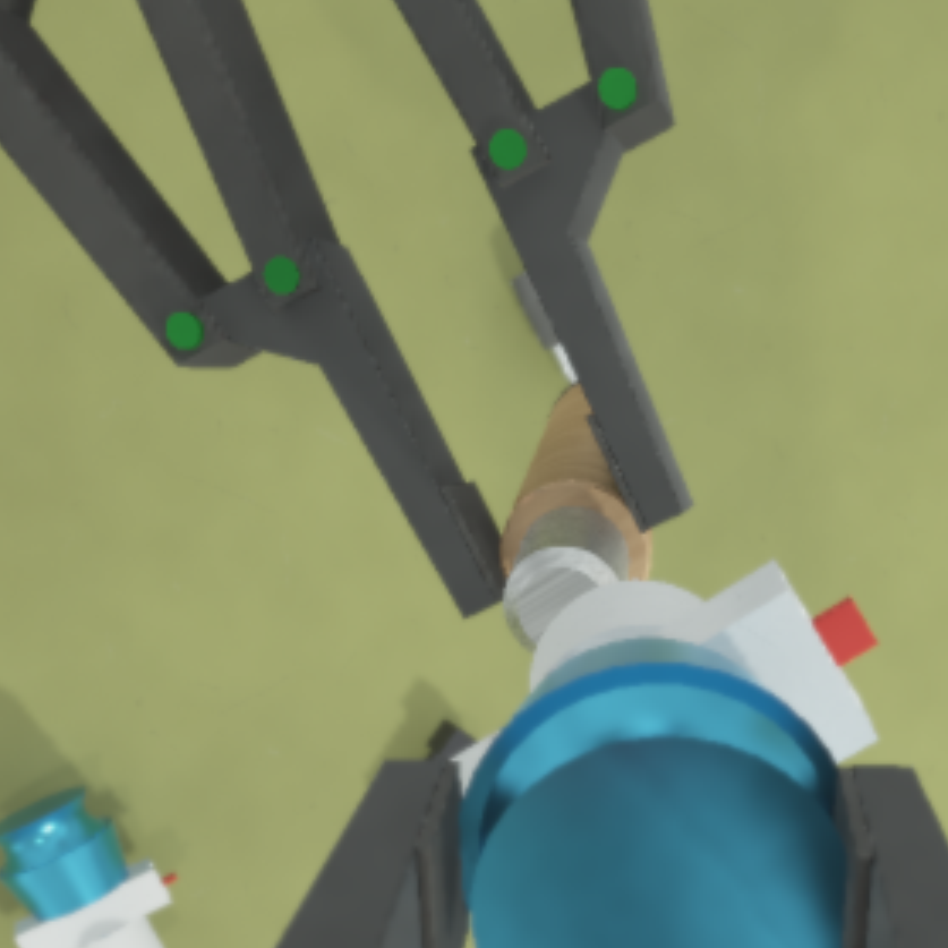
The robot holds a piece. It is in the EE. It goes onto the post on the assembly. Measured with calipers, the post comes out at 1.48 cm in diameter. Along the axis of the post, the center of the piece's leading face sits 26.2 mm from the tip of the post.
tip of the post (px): [562, 610]
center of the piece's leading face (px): [637, 683]
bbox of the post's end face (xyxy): [518, 567, 607, 653]
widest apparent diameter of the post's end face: 90 px
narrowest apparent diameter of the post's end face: 85 px
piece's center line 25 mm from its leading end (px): [648, 776]
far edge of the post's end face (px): [556, 652]
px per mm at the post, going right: 8.3
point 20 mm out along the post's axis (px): [550, 665]
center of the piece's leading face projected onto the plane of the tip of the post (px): [643, 609]

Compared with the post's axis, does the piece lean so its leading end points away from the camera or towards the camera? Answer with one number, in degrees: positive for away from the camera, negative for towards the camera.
1

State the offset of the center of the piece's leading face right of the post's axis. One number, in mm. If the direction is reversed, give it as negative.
9.6

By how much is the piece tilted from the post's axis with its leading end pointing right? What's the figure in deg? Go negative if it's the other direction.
-4

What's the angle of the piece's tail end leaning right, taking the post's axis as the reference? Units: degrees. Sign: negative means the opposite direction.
4

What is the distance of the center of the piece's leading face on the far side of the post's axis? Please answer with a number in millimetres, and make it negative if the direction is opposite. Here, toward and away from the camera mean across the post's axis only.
-1.8

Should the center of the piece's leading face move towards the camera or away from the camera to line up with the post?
away
